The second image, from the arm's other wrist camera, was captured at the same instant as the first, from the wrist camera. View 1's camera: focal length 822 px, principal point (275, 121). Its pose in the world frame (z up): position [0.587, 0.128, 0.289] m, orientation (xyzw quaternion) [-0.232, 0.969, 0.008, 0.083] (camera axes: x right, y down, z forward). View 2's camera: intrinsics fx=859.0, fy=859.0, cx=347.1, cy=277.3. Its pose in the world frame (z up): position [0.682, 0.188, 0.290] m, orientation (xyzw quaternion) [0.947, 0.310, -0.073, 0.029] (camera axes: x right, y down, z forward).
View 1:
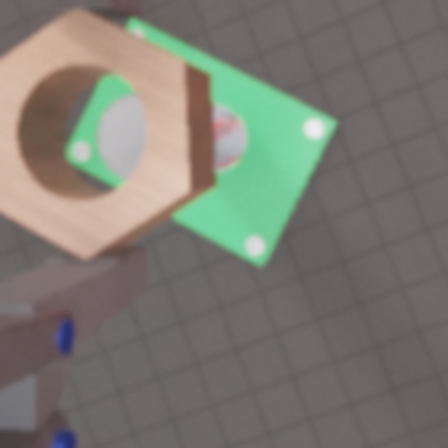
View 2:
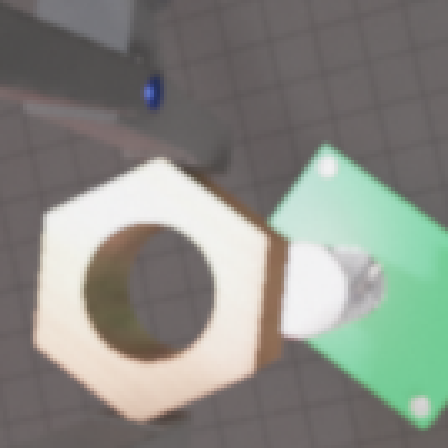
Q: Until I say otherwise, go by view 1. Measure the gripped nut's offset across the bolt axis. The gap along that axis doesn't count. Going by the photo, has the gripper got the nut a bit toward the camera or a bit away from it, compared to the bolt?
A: A bit toward the camera, 12.1 mm.
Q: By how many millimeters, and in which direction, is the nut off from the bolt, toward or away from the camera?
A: 12.1 mm toward the camera
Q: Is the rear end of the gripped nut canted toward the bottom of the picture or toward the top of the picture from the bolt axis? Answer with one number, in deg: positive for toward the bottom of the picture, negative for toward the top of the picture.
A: -1
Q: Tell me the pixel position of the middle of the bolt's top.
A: (137, 137)
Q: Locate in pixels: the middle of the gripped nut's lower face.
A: (121, 135)
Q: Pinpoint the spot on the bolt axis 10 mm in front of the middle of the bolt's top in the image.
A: (124, 137)
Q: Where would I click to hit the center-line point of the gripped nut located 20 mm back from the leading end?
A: (81, 132)
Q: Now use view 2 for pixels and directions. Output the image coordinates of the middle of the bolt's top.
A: (300, 290)
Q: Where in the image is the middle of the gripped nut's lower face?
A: (189, 287)
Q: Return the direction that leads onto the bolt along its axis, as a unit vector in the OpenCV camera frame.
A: [0.16, -0.01, 0.99]
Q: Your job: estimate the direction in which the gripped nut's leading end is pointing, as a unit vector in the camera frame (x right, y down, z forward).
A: [0.15, -0.03, 0.99]
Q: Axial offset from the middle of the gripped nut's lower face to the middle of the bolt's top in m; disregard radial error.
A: 0.0452 m
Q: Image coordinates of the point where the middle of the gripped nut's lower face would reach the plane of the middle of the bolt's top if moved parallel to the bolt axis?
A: (251, 283)
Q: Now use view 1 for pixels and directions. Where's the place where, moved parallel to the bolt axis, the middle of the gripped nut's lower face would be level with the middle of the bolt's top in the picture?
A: (183, 136)
